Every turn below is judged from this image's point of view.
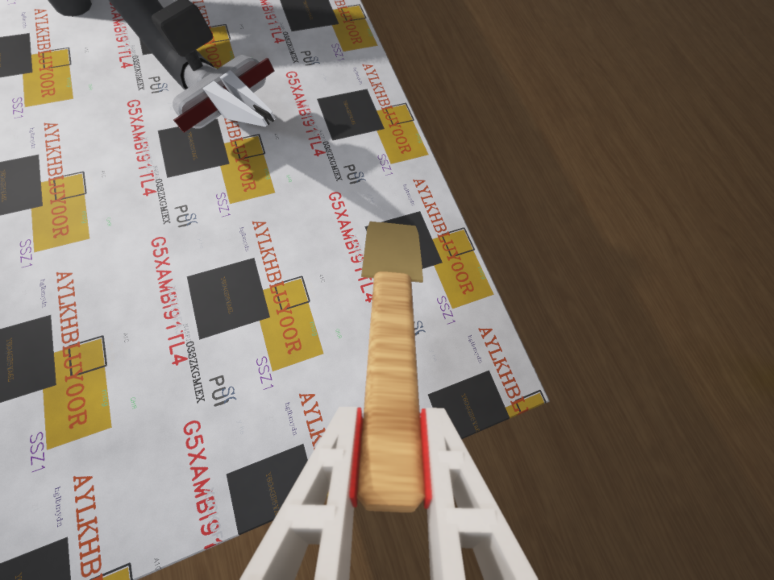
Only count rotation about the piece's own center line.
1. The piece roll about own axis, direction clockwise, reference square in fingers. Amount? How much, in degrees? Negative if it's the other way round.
6.4
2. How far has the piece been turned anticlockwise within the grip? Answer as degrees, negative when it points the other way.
-6.4
